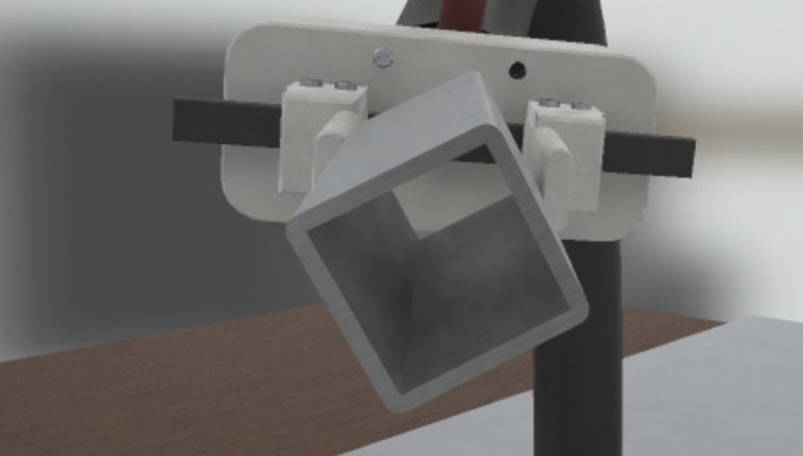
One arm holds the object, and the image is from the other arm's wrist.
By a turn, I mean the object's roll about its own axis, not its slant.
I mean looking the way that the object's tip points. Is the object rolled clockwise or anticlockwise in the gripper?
clockwise
